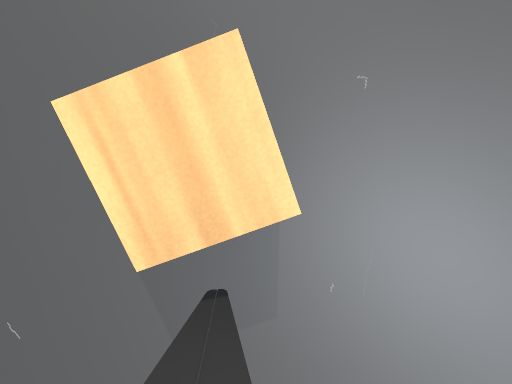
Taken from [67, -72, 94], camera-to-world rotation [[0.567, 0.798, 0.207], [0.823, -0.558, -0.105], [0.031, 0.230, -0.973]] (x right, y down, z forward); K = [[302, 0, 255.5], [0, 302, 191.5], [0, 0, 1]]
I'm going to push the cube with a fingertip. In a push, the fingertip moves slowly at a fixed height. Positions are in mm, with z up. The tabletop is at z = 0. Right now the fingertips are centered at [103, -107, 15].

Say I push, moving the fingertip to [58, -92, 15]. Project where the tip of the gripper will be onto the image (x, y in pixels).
[160, 136]

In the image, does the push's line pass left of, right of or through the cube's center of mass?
Left of it

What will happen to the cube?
It slides, and turns clockwise by about 40° (seen from above).
